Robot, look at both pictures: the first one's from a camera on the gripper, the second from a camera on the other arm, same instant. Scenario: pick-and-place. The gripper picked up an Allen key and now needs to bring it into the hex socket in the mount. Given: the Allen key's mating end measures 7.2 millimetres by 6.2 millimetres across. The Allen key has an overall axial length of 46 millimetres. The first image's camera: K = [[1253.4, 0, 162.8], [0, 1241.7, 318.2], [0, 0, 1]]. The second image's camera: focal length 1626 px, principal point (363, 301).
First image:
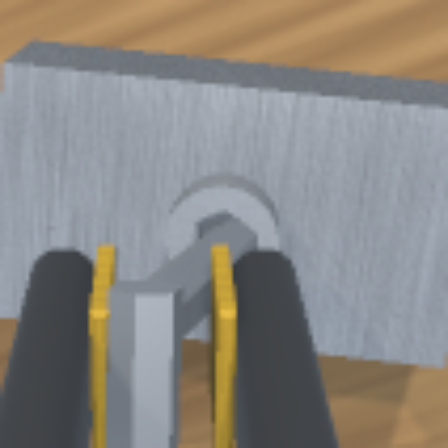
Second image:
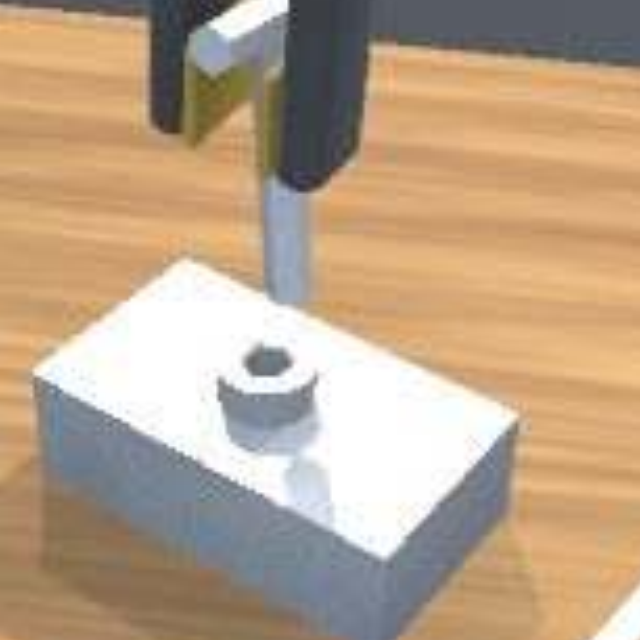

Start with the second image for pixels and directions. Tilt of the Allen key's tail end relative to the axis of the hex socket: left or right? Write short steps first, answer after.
Tip at (289, 298)
30 mm back along its center line: (278, 104)
If it were straight, that would be at (293, 122)
The difference has a component of 15.3 px left
At about 7.33 px/mm, that's 15.3 / 7.33 = 2.1 mm
Its tail end leans asin(2.1 / 30) = 4° that way, so its tip points right
Answer: left
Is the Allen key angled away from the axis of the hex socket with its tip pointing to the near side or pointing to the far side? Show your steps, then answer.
Tip at (289, 298)
30 mm back along its center line: (278, 104)
If it were straight, that would be at (293, 122)
The difference has a component of 21.0 px to the far side
At about 3.83 px/mm, that's 21.0 / 3.83 = 5.5 mm
Its tail end leans asin(5.5 / 30) = 11° that way, so its tip points to the near side
Answer: near side
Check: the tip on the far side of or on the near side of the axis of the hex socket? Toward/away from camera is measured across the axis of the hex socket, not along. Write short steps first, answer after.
The second image: tip at (289, 298), hex socket at (267, 360)
The first image: tip at (233, 245), hex socket at (221, 241)
Let g be the gap along the axis, d the offset away from the second image's camera, and s the offset to the right in the second image
s ≈ 3.2 mm
In the second image it looks 9.2 mm out along the axis: 0.77 g + 0.64 d - 0.01 s = 9.2
In the first image it looks 0.3 mm out along the axis: 0.3 g - 0.73 d - 0.61 s = 0.3
Solving: g = 10.8 mm, d = 1.4 mm
Answer: far side
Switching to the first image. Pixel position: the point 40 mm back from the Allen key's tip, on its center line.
(151, 318)
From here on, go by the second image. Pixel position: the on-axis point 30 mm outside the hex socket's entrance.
(268, 194)
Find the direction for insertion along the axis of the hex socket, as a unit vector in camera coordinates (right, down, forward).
[-0.04, 0.79, 0.61]
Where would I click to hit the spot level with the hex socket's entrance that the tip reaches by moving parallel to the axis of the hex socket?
(288, 355)
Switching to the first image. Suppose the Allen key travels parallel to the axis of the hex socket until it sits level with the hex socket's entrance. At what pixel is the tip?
(237, 221)
